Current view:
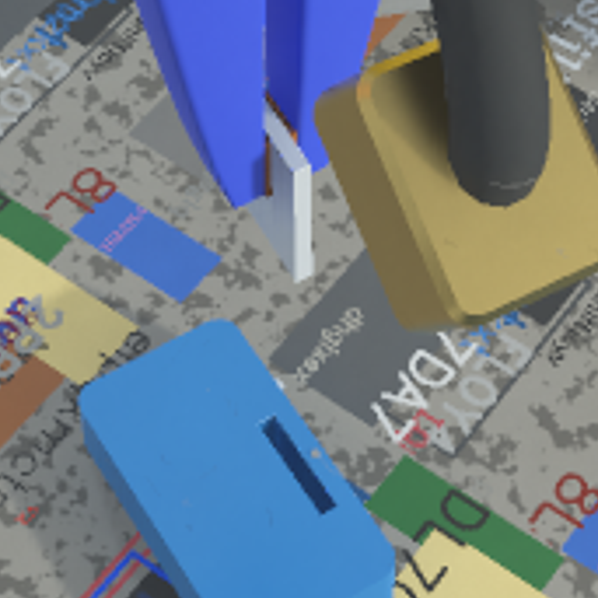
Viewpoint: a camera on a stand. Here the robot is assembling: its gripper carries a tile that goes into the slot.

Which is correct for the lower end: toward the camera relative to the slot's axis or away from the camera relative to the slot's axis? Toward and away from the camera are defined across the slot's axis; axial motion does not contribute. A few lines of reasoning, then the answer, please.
Lower end at (272, 231), slot at (297, 464)
Gap along the axis ≈ 70.0 mm
Pushed straight in, it lands at (275, 393)
Its miss has a component of 71.5 px away from the camera
Scale that way ≈ 3.65 px/mm
Offset = 71.5 / 3.65 = 19.6 mm
Final answer: Away
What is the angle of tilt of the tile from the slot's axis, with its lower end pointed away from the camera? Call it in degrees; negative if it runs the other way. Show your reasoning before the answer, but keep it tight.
If it were straight, the tile would be seen about 34° from end-on
It's seen about 32° from end-on
Its back end leans 34 - 32 = 2° toward the camera, so its lower end points away from the camera
Final answer: 2
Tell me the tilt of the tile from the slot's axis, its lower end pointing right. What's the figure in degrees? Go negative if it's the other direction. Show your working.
Lower end at (272, 231)
30 mm back along its center line: (269, 155)
If it were straight, that would be at (271, 150)
The difference has a component of 1.6 px left
At about 4.76 px/mm, that's 1.6 / 4.76 = 0.3 mm
Its back end leans asin(0.3 / 30) = 1° that way, so its lower end points right
Final answer: 1
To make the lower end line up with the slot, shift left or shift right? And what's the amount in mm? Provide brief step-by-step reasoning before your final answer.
Lower end at (272, 231), slot at (297, 464)
Gap along the axis ≈ 70.0 mm
Pushed straight in, it lands at (275, 393)
Its miss has a component of 20.7 px left
Scale that way ≈ 4.13 px/mm
Offset = 20.7 / 4.13 = 5.0 mm
Final answer: Right, 5.0 mm
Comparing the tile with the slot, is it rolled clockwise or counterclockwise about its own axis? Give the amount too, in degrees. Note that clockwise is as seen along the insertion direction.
Clockwise, 2°
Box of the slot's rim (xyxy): [258, 415, 336, 514]
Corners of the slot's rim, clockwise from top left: (258, 423), (273, 415), (336, 505), (320, 514)
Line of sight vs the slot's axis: 29°
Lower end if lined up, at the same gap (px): (296, 306)
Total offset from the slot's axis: 20.2 mm
